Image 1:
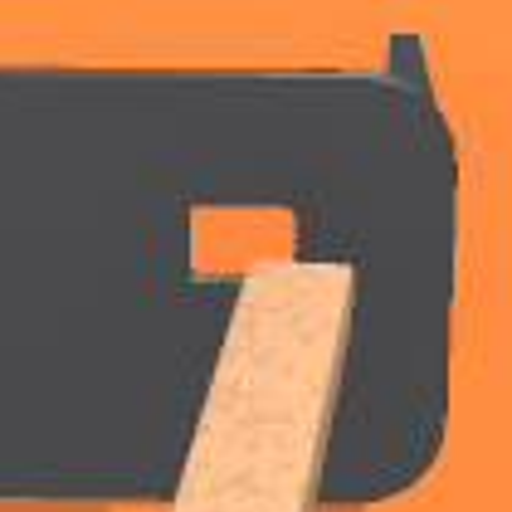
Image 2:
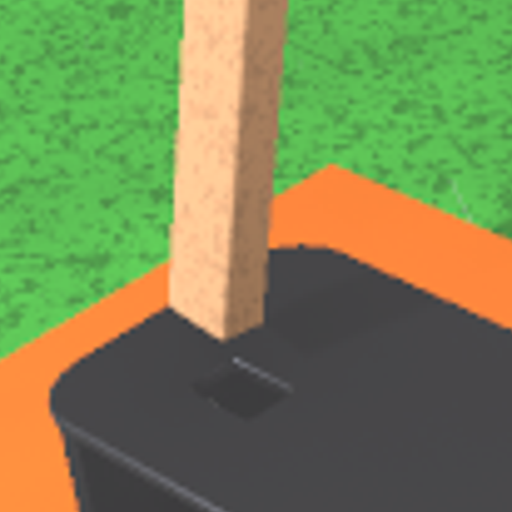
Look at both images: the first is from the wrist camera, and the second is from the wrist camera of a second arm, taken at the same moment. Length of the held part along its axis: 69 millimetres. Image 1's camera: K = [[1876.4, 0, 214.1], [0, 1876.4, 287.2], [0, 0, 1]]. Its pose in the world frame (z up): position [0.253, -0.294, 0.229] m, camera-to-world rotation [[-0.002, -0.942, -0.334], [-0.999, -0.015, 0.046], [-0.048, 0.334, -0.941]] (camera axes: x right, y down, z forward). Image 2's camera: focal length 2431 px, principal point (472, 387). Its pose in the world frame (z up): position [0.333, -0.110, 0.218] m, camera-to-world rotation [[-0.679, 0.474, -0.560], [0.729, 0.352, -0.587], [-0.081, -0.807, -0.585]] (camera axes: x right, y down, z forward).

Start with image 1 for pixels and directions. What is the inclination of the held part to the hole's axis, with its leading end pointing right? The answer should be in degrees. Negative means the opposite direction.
6

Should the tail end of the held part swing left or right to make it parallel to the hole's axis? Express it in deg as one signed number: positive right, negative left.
6
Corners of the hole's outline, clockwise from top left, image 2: (188, 387), (233, 359), (293, 390), (248, 419)
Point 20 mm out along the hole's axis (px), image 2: (215, 238)

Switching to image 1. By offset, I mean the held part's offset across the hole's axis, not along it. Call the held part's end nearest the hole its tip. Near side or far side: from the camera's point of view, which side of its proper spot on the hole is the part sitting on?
Far side

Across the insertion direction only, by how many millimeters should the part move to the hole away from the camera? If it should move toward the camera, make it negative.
-2 mm
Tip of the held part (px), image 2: (215, 312)

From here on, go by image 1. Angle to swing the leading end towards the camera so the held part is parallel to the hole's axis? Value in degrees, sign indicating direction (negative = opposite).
-10
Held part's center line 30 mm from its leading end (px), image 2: (231, 73)
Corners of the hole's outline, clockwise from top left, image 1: (188, 208), (294, 209), (293, 278), (188, 277)
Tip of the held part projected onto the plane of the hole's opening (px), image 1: (300, 269)
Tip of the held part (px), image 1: (300, 293)
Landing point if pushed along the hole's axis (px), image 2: (223, 360)
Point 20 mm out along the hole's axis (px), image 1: (232, 317)

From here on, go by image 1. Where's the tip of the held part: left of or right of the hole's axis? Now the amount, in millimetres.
Right, 6 mm

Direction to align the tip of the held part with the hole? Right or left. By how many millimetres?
Left, 6 mm
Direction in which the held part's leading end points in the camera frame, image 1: [0.16, -0.48, 0.86]
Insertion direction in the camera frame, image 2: [0.08, 0.81, 0.58]
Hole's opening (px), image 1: (241, 243)
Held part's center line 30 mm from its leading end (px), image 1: (252, 479)
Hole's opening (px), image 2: (240, 388)
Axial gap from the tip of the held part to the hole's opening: 7 mm

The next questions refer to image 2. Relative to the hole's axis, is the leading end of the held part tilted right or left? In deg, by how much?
Left, 11°

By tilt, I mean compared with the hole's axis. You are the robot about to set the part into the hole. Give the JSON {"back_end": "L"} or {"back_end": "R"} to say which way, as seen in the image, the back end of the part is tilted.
{"back_end": "R"}

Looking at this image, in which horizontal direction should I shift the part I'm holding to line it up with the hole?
To the right.

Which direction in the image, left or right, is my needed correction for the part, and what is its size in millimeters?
Right, 1 mm
